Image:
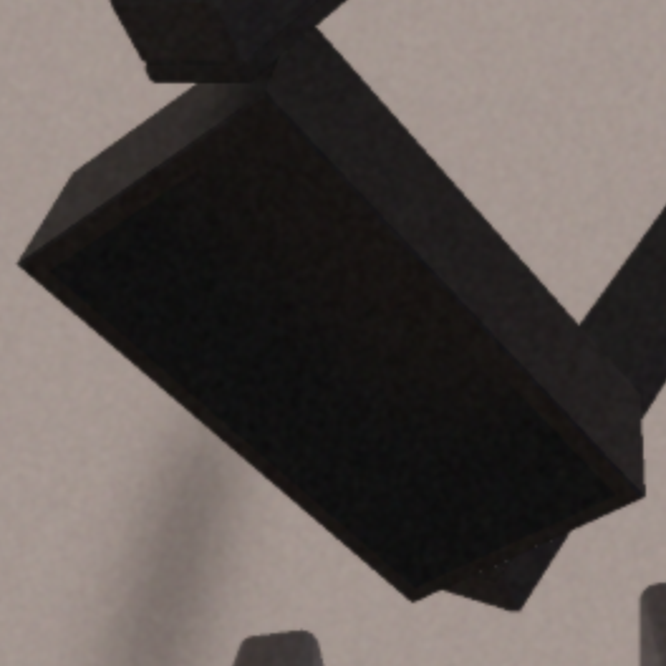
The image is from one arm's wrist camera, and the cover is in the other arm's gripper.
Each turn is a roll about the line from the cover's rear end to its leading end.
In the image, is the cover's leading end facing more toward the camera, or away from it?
Toward
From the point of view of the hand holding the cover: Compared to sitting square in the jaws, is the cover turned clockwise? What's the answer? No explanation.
Yes
